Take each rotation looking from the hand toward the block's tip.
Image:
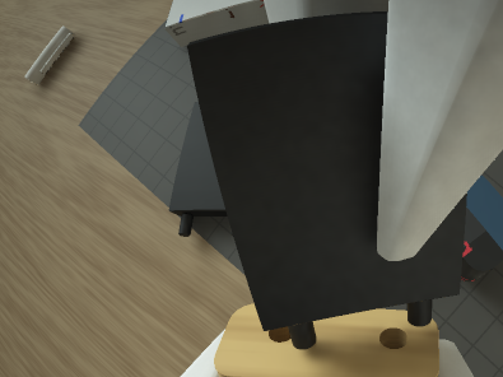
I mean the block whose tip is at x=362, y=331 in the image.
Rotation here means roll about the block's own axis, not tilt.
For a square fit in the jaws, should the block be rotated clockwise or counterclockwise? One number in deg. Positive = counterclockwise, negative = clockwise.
24
